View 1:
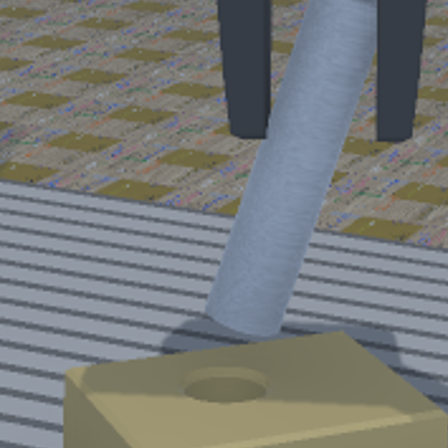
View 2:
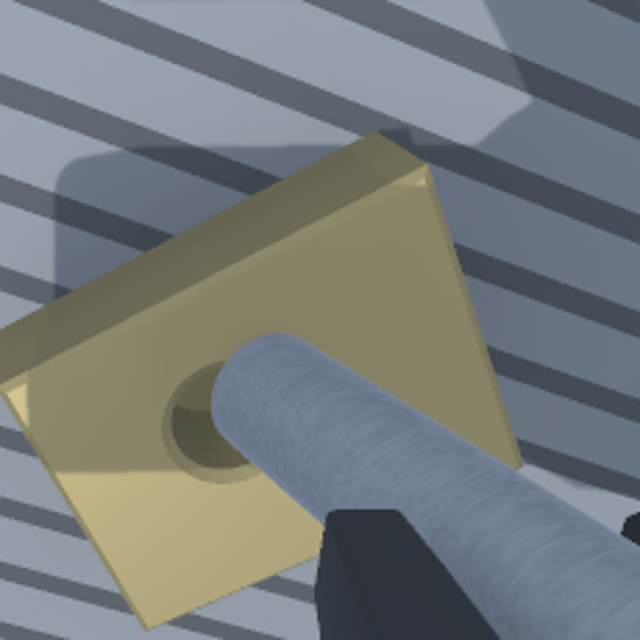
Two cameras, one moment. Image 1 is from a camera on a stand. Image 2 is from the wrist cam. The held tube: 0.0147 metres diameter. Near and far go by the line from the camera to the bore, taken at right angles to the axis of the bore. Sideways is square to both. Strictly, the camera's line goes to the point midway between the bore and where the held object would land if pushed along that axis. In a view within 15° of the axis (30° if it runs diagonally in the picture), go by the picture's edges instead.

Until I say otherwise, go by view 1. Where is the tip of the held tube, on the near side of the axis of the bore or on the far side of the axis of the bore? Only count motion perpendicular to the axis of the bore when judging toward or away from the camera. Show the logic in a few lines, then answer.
View 1: tip at [242, 318], bore at [225, 384]
View 2: tip at [266, 392], bore at [229, 423]
Let g be the gap along the axis, d the offset away from view 1's camera, and s the offset to the right in view 1
s ≈ 2.7 mm
In view 1 it looks 12.2 mm out along the axis: 0.93 g + 0.37 d = 12.2
In view 2 it looks -1.7 mm out along the axis: 0.47 g - 0.83 d + 0.3 s = -1.7
Solving: g = 9.7 mm, d = 8.5 mm
Answer: Far side
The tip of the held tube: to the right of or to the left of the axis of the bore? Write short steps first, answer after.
Tip at [242, 318], bore at [225, 384]
Gap along the axis ≈ 9.7 mm
Pushed straight in, it lands at [240, 367]
Its miss has a component of 14.4 px right
Scale that way ≈ 5.36 px/mm
Offset = 14.4 / 5.36 = 2.7 mm
Answer: Right
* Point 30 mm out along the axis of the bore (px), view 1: [230, 229]
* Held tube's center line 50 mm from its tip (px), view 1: [326, 73]
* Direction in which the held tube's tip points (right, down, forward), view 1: [-0.33, 0.94, 0.13]
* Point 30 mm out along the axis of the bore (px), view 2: [279, 543]
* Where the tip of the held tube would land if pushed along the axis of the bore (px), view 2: [250, 361]
